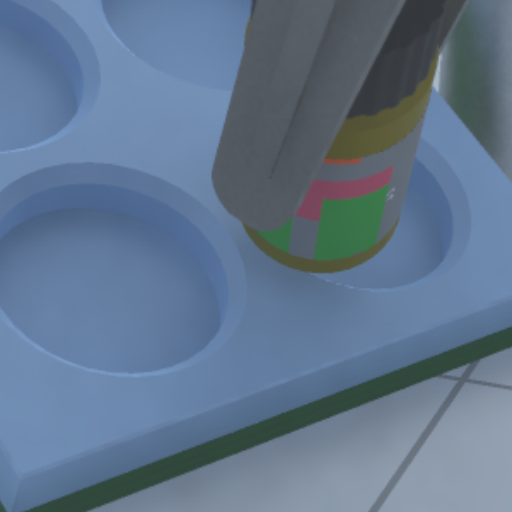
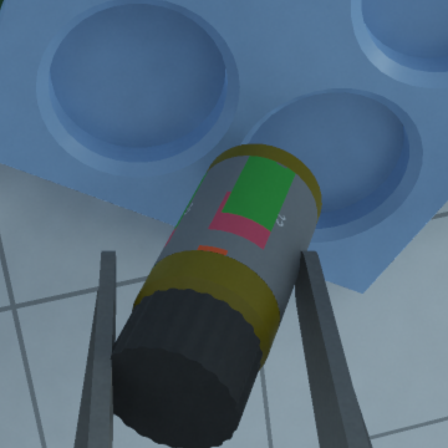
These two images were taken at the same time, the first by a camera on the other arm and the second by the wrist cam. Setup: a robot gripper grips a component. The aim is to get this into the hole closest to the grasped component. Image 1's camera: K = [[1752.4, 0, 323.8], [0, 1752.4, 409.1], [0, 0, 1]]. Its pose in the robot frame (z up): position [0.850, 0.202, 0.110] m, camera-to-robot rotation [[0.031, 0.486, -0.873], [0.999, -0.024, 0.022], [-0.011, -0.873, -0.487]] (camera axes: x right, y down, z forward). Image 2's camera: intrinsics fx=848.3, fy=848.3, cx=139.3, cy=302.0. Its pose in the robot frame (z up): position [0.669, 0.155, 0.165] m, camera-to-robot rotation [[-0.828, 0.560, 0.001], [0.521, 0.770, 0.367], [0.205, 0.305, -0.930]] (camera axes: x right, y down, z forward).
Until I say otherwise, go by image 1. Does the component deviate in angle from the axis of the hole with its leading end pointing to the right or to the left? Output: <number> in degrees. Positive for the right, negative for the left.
6
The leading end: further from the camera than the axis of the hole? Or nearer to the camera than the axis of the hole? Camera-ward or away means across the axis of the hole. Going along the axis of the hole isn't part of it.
nearer
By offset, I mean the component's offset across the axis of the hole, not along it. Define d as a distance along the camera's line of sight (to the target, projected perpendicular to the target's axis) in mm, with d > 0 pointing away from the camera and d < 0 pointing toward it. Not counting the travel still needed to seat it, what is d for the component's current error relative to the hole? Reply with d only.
-11.5
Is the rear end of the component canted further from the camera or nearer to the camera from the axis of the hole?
nearer
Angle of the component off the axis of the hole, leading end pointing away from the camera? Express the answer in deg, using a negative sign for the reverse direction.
20
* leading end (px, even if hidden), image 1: [318, 205]
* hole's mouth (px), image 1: [352, 192]
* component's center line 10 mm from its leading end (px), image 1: [323, 168]
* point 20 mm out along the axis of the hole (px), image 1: [399, 86]
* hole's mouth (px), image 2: [326, 171]
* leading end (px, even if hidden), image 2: [264, 190]
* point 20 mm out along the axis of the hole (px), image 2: [344, 243]
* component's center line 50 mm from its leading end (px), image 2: [172, 390]
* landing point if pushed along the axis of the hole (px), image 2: [261, 168]
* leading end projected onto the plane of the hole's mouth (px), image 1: [304, 236]
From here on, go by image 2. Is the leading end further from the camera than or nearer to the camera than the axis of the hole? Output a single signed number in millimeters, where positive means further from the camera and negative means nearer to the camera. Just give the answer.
-4.1
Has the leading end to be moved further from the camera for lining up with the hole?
yes
